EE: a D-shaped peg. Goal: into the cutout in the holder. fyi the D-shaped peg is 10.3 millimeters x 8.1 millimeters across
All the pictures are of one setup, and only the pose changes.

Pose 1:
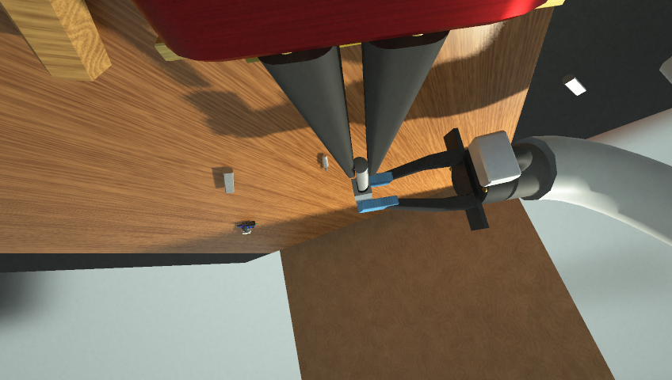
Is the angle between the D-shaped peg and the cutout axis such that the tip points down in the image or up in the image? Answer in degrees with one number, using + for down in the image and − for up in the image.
0

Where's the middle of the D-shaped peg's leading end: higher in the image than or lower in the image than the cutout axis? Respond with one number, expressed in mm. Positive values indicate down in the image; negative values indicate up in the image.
+0.4

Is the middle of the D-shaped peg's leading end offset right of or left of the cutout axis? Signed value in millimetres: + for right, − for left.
+0.1
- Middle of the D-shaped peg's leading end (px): [361, 184]

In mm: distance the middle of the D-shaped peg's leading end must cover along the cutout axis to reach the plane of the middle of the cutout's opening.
Can't tell exactly from nearly end-on: probably 0 to 15 mm. A look from the side would settle it.

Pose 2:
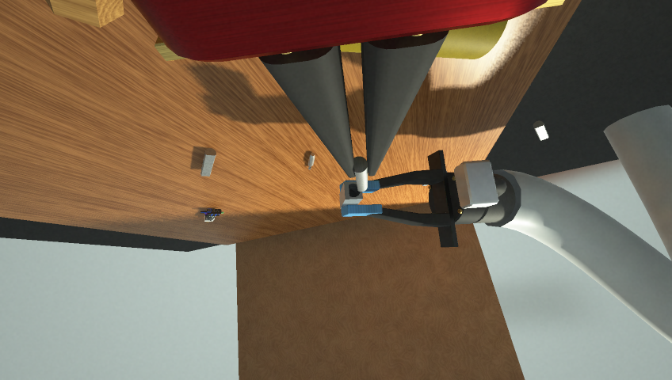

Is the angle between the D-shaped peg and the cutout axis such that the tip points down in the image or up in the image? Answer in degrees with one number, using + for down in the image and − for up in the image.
0

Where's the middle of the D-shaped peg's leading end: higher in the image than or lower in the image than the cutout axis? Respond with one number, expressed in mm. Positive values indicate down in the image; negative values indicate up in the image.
-1.5

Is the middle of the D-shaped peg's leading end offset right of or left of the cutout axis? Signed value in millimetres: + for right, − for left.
+4.7
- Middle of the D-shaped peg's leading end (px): [361, 185]

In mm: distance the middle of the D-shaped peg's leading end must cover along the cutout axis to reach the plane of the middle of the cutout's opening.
Can't tell exactly from nearly end-on: probably 0 to 19 mm. A look from the side would settle it.

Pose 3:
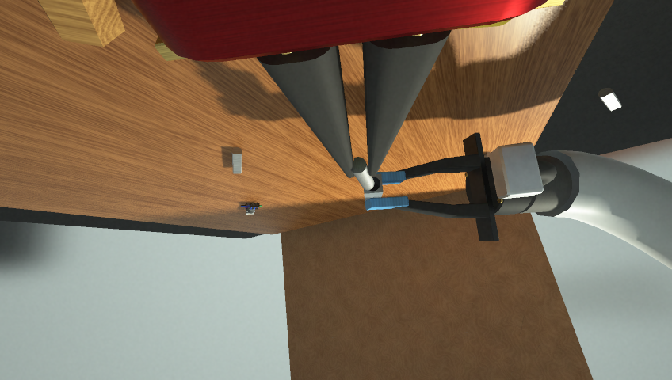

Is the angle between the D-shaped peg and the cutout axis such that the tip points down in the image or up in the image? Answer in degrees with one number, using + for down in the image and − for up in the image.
+2

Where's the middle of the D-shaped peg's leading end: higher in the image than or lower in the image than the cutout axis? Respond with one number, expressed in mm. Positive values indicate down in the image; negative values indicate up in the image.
0.0

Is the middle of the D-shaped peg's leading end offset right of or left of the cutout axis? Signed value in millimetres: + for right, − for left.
-3.9
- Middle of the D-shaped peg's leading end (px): [367, 183]

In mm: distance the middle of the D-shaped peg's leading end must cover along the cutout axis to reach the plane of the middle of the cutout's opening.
Can't tell exactly from nearly end-on: probably 0 to 7 mm. A look from the side would settle it.

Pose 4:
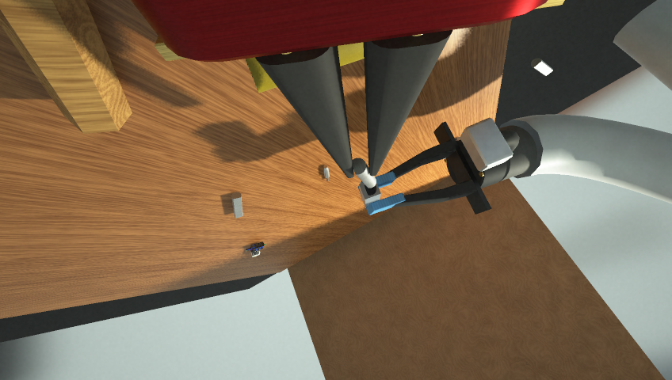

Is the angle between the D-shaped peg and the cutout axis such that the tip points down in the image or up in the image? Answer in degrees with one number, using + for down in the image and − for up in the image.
-4

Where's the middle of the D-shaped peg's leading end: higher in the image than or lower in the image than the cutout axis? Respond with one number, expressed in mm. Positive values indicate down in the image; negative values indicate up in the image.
-0.5

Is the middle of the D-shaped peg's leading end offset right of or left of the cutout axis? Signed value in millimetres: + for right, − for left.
-0.2
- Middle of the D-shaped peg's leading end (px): [369, 181]

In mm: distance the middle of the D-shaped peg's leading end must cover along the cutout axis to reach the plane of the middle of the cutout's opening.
Can't tell exactly from nearly end-on: probably 6 to 30 mm. A look from the side would settle it.

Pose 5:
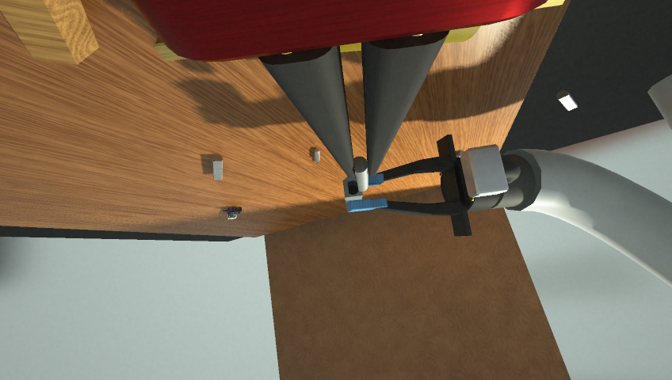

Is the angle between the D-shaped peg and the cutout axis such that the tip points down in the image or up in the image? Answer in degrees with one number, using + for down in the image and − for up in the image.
+4

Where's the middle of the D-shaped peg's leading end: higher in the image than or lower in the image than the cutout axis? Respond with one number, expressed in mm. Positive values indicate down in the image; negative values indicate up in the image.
-0.4

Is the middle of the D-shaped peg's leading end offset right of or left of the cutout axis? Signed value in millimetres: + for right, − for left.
+6.8
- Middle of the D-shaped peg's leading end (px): [361, 185]

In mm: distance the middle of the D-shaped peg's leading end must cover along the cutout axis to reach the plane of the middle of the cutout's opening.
Can't tell exactly from nearly end-on: probably 0 to 15 mm. A look from the side would settle it.

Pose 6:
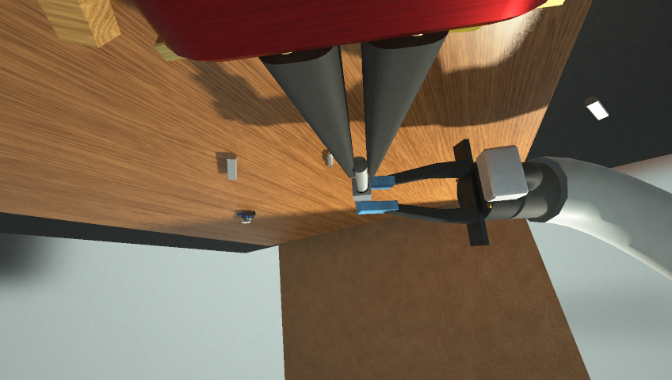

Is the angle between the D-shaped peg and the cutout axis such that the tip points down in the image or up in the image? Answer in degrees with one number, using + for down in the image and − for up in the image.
0

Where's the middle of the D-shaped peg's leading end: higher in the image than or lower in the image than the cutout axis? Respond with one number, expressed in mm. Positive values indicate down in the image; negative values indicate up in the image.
0.0

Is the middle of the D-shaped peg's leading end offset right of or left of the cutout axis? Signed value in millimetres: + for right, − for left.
0.0
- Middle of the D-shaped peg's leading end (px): [361, 185]

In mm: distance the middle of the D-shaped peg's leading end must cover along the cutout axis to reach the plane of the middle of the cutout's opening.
Can't tell exactly from nearly end-on: probably 0 to 9 mm. A look from the side would settle it.

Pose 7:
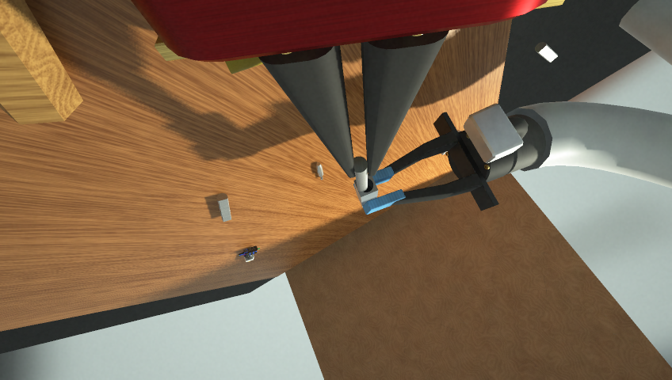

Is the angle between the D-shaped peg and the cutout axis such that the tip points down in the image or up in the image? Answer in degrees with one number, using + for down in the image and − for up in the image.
0

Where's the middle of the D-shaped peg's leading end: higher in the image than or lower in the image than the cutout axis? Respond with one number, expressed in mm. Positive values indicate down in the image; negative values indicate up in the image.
0.0

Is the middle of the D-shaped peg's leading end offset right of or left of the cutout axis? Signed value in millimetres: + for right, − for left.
-3.6
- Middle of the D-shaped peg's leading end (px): [361, 185]

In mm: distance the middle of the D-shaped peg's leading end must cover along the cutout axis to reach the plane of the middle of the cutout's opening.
Can't tell exactly from nearly end-on: probably 0 to 7 mm. A look from the side would settle it.

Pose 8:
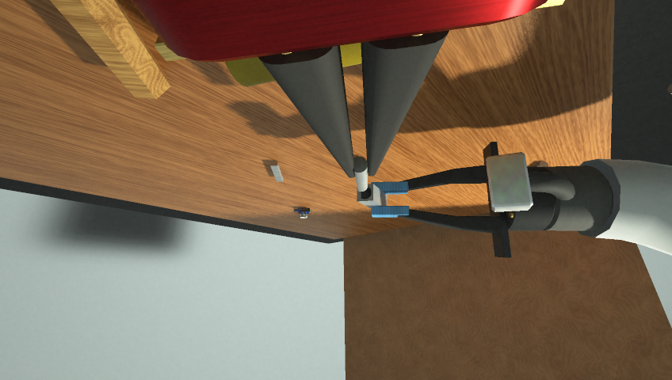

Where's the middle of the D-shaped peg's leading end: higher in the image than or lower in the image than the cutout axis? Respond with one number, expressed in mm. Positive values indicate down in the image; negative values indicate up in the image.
-1.2

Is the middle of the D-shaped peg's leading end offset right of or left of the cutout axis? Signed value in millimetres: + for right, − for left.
+4.0
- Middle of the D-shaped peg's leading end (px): [361, 185]
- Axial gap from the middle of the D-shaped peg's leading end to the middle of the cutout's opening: 21.6 mm
